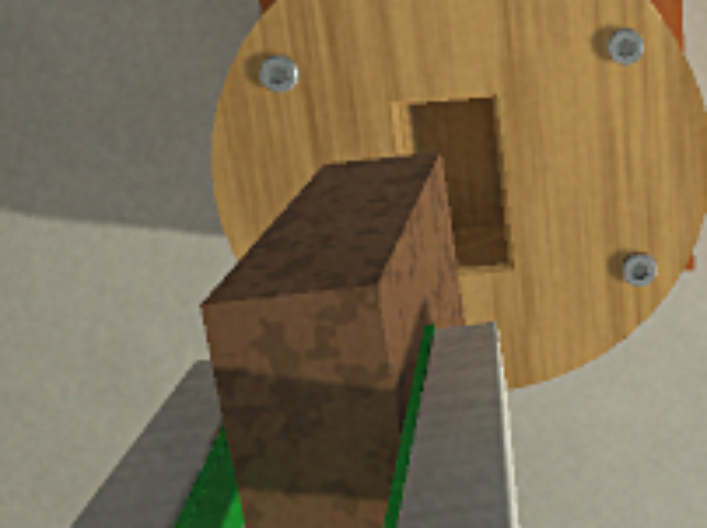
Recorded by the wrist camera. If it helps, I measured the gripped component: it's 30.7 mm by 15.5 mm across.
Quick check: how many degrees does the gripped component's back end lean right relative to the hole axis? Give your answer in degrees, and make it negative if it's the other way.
-2
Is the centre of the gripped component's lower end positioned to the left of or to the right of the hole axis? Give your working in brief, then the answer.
Leading end at [399, 266], hole at [454, 188]
Gap along the axis ≈ 37.7 mm
Pushed straight in, it lands at [432, 171]
Its miss has a component of 25.9 px left
Scale that way ≈ 5.77 px/mm
Offset = 25.9 / 5.77 = 4.5 mm
Final answer: Left
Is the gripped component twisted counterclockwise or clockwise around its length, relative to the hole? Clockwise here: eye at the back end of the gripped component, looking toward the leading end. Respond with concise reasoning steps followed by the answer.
Across its leading end, its midline runs from [341, 272] to [456, 259]
Matched to the hole, that would run from [341, 271] to [456, 261]
So it's rolled about 2° counterclockwise
Final answer: Counterclockwise
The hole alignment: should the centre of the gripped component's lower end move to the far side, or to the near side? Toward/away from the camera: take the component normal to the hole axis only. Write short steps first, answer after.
Leading end at [399, 266], hole at [454, 188]
Gap along the axis ≈ 37.7 mm
Pushed straight in, it lands at [432, 171]
Its miss has a component of 10.3 px to the near side
Scale that way ≈ 5.39 px/mm
Offset = 10.3 / 5.39 = 1.9 mm
Final answer: Far side
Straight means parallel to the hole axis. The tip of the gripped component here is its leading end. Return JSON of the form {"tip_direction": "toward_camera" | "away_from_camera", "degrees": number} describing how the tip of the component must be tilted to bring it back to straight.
{"tip_direction": "toward_camera", "degrees": 2}
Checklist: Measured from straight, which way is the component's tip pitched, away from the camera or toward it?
The tip is pitched 2° away from the camera.
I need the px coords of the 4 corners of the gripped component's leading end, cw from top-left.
[323, 164], [441, 151], [470, 363], [359, 376]
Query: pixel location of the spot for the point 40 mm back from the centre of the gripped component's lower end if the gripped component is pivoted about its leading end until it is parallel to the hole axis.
[334, 453]
